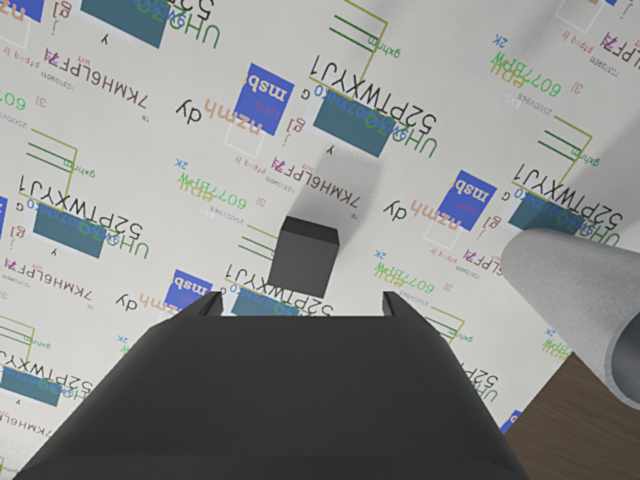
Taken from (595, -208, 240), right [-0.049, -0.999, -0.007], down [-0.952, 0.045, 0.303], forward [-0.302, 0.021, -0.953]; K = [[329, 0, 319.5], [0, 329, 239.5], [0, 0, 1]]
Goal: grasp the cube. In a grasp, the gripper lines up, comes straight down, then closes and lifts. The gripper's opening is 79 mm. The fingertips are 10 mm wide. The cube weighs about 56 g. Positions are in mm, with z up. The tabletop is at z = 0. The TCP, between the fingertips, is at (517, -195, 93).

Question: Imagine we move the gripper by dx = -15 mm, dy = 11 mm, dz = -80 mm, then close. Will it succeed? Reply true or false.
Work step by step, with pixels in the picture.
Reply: Open fingertips: (242, 267) and (349, 267)
Their height above the table: 13 mm
Way in: clear.
The fingers overlap it by 27 mm from their tips.
Width at the pads: 42 mm
Once gripped, the pads press on it about 10° from head-on.
Weight: about 56 g
Center of mass: (304, 255), 14 mm horizontally from the middle of where it's gripped
The pads can hold that.
Answer: true
